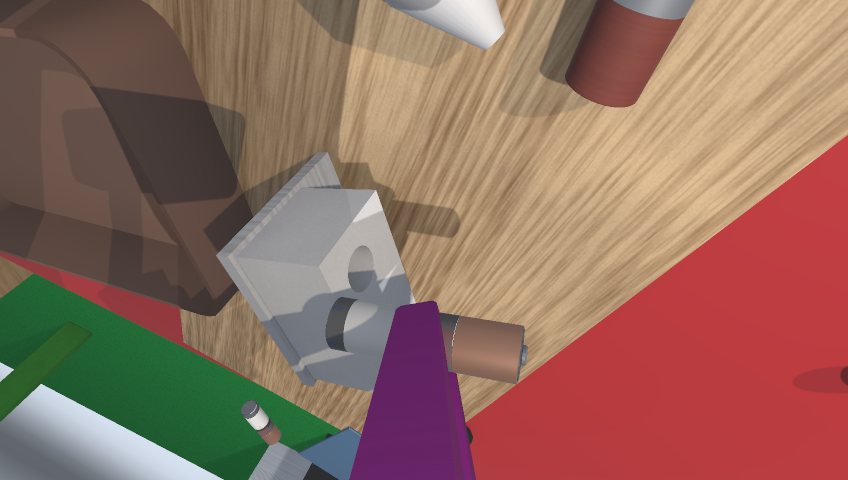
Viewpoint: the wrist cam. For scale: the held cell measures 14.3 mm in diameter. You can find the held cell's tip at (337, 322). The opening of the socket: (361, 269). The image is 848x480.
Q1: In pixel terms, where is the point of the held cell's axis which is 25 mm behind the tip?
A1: (424, 337)
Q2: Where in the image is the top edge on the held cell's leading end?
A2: (341, 296)
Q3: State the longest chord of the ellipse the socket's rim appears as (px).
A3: 47
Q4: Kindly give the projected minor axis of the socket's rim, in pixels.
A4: 25
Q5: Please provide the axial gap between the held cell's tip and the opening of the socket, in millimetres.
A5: 4.0
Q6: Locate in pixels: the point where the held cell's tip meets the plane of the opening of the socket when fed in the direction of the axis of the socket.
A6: (325, 320)
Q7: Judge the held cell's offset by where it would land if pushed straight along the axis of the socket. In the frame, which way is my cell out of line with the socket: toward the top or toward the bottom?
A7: bottom
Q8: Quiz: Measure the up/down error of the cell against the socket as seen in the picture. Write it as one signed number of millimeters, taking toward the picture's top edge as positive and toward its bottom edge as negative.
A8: -16.3 mm
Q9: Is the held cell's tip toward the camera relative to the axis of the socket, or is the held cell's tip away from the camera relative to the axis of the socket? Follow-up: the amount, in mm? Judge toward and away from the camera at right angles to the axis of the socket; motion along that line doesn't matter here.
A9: 14.4 mm toward
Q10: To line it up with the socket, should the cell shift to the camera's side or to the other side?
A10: the other side
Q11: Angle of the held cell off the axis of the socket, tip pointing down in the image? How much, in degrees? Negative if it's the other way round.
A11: -1
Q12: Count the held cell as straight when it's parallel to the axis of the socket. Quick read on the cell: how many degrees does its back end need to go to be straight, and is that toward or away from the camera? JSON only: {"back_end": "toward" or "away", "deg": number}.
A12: {"back_end": "toward", "deg": 10}
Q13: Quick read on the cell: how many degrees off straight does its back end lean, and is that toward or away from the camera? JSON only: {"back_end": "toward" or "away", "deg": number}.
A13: {"back_end": "away", "deg": 10}
